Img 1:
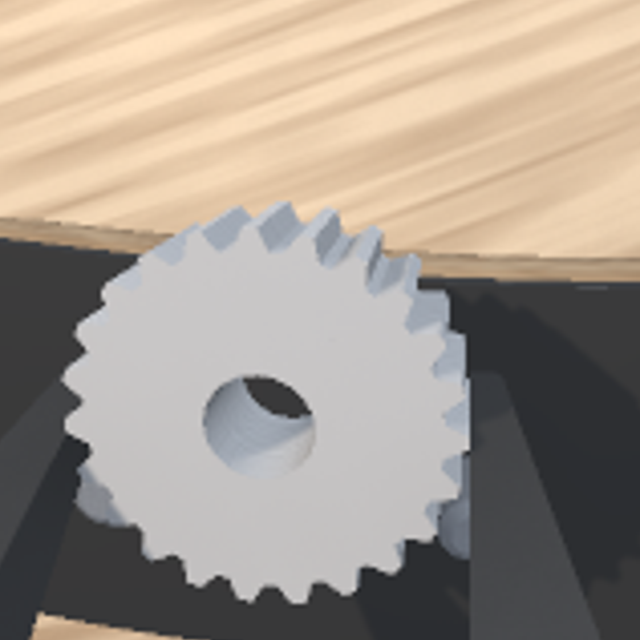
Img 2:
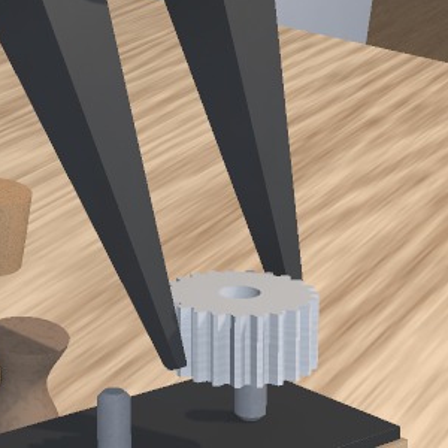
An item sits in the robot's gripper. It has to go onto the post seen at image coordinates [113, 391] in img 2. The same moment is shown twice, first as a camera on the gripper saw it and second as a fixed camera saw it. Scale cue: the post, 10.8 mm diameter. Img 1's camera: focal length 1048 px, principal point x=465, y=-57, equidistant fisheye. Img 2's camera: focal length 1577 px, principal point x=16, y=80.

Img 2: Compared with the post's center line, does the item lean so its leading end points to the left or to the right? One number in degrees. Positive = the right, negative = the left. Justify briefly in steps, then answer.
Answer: Leading end at x=238, y=359
20 mm back along its center line: x=239, y=298
If it were straight, that would be at x=239, y=298
The difference has a component of 0.0 px to the right
At about 3.26 px/mm, that's 0.0 / 3.26 = 0.0 mm
Its rear end leans asin(0.0 / 20) = 0° that way
So: 0
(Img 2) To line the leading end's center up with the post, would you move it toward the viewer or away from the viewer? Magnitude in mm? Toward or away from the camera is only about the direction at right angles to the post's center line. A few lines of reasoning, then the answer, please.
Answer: Img 2: leading end at x=238, y=359, post at x=113, y=391
Img 1: leading end at x=289, y=373, post at x=472, y=536
Let g be the gap along the axis, d the offset away from img 2's camera, and s the offset to the right in img 2
s ≈ 39.4 mm
In img 2 it looks 9.6 mm out along the axis: 0.93 g + 0.36 d - 0.01 s = 9.6
In img 1 it looks -24.5 mm across the axis (right is positive): -0.69 d - 0.73 s = -24.5
Solving: g = 13.1 mm, d = -6.2 mm
So: Away, 6.2 mm
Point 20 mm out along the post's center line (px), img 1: x=473, y=598
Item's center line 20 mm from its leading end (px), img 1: x=262, y=422
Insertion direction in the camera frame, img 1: [0.00, 0.11, 0.99]
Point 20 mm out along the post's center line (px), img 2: x=113, y=331
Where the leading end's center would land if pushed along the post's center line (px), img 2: x=238, y=400
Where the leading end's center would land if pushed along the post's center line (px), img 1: x=304, y=347
